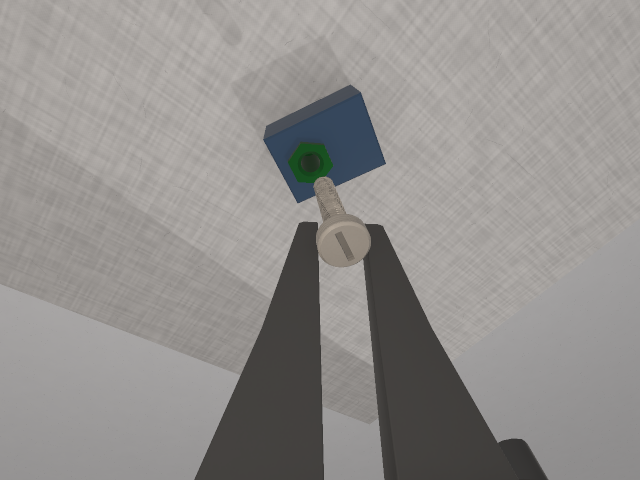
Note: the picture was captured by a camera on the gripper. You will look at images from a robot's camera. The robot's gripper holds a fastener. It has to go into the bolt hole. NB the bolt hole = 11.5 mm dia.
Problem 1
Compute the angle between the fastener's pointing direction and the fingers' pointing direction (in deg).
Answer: 26°

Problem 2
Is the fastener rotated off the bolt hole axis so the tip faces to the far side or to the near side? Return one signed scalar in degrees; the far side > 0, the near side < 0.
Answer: -1

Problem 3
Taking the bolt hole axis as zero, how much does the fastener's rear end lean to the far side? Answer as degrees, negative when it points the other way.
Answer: 1

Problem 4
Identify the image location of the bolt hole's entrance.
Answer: [310, 164]

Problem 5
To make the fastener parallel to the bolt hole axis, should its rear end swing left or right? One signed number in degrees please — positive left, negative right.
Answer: 2

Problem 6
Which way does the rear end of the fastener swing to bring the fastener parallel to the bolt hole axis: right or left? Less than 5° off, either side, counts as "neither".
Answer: neither

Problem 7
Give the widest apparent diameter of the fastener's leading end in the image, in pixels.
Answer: 20 px

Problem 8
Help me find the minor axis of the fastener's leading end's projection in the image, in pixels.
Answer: 18 px

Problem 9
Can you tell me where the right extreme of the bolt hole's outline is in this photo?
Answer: [320, 162]

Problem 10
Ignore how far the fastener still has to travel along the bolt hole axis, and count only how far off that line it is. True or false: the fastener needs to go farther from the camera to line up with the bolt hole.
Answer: True

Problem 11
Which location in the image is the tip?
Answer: [323, 185]

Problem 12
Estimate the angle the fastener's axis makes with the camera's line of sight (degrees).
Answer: 24°

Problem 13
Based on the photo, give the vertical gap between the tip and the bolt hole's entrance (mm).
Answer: 41 mm

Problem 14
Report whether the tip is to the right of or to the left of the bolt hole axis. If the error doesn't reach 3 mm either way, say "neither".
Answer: right

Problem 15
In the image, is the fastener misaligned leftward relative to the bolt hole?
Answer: No

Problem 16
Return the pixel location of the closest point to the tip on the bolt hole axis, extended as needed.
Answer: [316, 191]

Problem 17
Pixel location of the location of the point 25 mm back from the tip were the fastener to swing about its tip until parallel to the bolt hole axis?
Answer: [329, 208]

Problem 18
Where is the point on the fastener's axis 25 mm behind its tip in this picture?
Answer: [331, 208]

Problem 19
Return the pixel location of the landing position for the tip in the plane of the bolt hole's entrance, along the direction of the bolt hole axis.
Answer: [316, 159]

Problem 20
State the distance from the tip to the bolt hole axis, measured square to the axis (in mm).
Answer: 5 mm
